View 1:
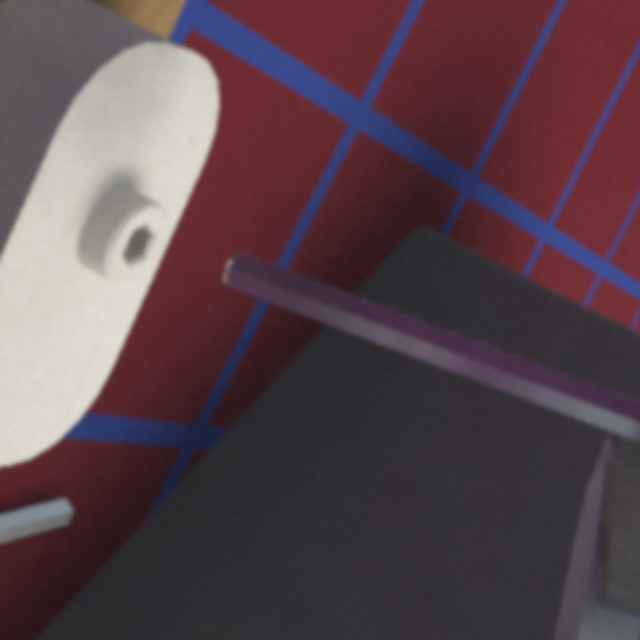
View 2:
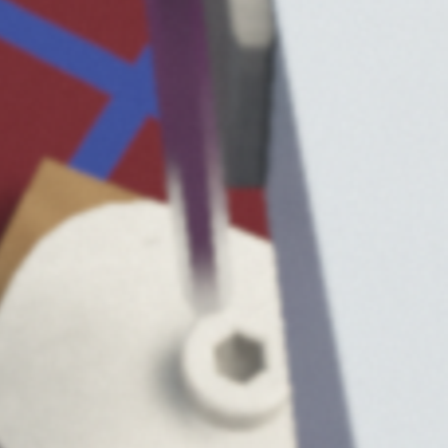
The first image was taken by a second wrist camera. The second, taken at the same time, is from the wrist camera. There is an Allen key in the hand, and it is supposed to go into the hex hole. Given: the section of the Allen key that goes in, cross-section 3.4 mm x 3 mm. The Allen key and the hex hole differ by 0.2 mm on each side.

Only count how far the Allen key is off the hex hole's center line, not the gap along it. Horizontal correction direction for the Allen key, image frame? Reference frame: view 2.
right

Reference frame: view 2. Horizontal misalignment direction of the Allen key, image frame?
left

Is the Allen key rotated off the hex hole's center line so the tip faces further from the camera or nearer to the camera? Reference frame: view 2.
nearer

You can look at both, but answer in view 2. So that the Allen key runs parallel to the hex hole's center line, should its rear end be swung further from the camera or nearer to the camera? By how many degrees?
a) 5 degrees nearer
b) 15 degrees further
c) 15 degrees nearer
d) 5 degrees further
a

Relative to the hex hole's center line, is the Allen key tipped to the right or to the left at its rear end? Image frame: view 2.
left

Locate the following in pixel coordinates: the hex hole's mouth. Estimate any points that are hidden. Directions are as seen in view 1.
x=140, y=244

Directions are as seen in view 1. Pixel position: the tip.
x=233, y=268

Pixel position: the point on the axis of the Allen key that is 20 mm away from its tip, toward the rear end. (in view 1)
x=445, y=348

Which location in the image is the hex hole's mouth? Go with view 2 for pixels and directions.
x=238, y=356

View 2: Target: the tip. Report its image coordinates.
x=208, y=296

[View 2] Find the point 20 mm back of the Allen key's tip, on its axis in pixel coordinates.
x=189, y=124

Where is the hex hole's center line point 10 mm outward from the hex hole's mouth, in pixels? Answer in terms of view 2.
x=243, y=294

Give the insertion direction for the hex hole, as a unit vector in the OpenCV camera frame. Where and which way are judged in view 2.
[0.04, 0.60, 0.80]

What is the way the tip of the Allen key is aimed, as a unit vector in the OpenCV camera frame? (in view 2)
[0.11, 0.67, 0.74]

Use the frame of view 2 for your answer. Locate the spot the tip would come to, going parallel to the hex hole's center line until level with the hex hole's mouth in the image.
x=205, y=355

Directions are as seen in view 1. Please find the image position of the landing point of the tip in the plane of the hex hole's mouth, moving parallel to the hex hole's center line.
x=144, y=222

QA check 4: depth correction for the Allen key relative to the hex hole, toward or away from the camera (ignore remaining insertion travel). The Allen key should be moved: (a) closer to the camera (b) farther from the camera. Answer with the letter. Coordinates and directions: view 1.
b

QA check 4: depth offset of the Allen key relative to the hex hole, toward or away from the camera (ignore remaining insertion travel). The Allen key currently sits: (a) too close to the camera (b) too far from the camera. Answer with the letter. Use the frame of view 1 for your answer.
a
